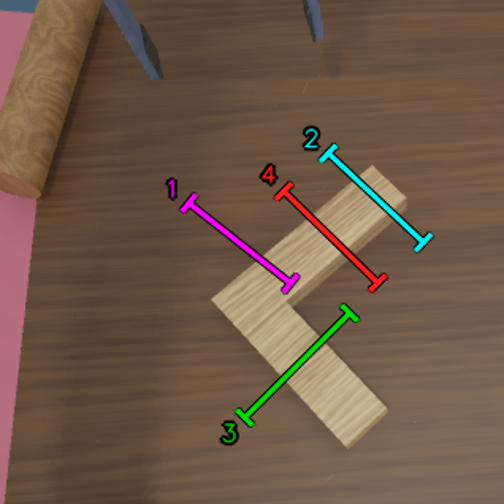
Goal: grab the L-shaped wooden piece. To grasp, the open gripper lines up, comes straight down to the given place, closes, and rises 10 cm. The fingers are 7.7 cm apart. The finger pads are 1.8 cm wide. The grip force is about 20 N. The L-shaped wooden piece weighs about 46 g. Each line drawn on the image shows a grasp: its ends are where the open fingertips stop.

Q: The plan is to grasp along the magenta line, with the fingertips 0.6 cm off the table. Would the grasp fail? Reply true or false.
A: true
